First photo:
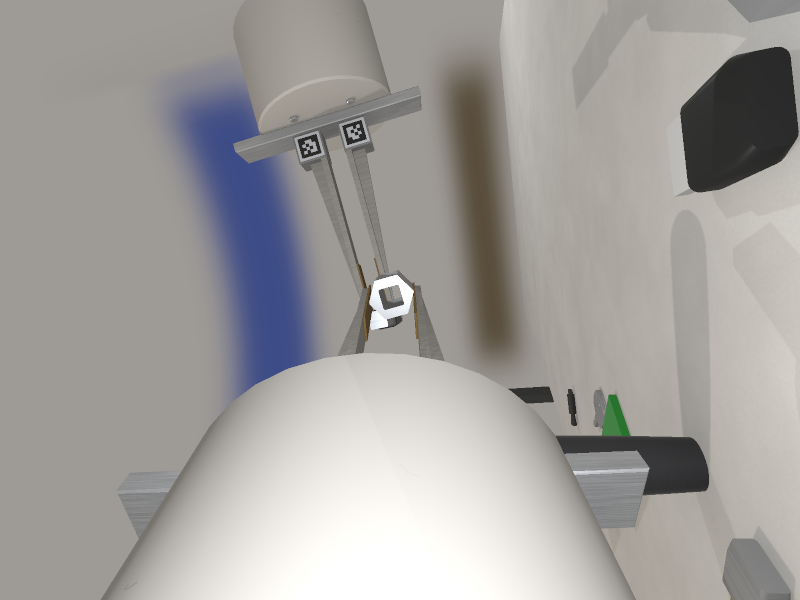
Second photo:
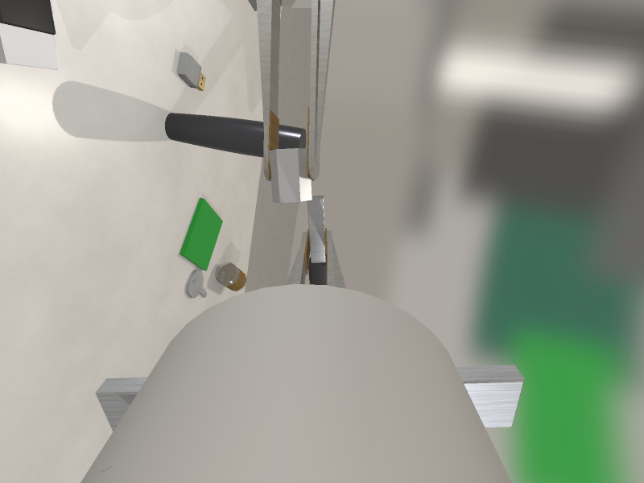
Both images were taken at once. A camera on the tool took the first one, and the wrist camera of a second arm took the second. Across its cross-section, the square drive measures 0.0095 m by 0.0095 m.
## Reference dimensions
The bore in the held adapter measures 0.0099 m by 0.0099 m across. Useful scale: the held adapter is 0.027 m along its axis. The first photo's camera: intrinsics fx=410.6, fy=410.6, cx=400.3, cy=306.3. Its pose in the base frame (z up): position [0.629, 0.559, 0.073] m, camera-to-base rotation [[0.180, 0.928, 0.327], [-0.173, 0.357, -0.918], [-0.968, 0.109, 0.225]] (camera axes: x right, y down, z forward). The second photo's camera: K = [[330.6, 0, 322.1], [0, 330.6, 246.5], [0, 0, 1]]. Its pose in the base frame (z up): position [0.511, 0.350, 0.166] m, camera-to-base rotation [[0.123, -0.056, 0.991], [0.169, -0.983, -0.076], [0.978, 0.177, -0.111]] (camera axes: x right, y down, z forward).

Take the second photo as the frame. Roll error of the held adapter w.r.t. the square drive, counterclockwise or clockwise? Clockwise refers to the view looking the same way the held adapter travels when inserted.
Counterclockwise
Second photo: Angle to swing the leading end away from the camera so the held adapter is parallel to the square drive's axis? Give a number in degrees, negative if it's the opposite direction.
+10
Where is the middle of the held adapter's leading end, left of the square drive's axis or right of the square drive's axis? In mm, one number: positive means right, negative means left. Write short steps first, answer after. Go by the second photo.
Leading end at [292, 201], square drive at [315, 197]
Gap along the axis ≈ 1.8 mm
Pushed straight on, it lands at [292, 204]
Its miss has a component of 23.3 px left
Scale that way ≈ 1.76 px/mm
Offset = 23.3 / 1.76 = 13.2 mm
Final answer: -13.2
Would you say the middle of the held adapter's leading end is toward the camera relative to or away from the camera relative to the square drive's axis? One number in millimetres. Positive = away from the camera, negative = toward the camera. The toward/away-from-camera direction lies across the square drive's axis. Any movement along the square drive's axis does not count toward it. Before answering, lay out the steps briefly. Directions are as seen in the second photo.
Leading end at [292, 201], square drive at [315, 197]
Gap along the axis ≈ 1.8 mm
Pushed straight on, it lands at [292, 204]
Its miss has a component of 5.3 px toward the camera
Scale that way ≈ 0.45 px/mm
Offset = 5.3 / 0.45 = 11.8 mm
Final answer: -11.8
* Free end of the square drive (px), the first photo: [377, 319]
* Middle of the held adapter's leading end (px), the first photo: [393, 289]
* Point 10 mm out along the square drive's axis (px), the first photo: [375, 320]
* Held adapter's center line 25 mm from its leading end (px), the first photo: [391, 296]
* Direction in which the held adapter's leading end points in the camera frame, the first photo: [0.01, -0.17, 0.99]
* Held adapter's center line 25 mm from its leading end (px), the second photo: [289, 154]
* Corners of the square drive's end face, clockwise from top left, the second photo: [308, 195], [324, 195], [323, 199], [306, 199]
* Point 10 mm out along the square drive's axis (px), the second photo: [314, 180]
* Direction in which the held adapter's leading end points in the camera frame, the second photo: [0.04, 0.97, 0.22]
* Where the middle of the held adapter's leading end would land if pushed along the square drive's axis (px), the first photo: [393, 289]
